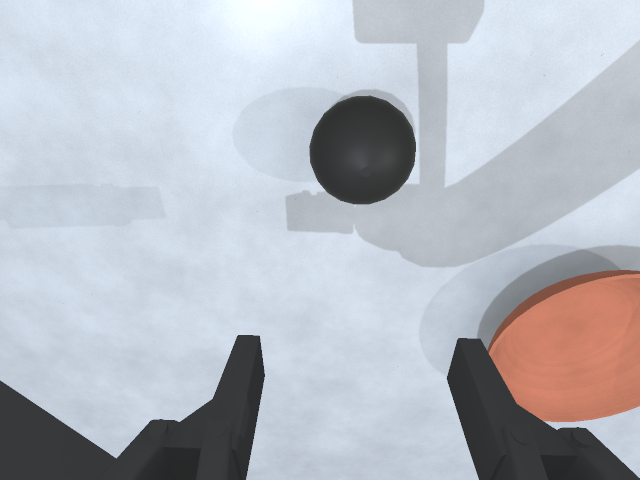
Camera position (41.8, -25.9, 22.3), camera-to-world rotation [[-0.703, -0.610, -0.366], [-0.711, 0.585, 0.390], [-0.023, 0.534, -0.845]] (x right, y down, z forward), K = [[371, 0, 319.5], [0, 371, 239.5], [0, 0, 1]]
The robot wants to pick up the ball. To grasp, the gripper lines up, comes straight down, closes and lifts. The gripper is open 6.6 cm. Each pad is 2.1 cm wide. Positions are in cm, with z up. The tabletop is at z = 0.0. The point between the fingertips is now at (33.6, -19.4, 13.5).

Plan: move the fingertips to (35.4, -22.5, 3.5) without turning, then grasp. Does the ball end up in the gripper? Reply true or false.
true
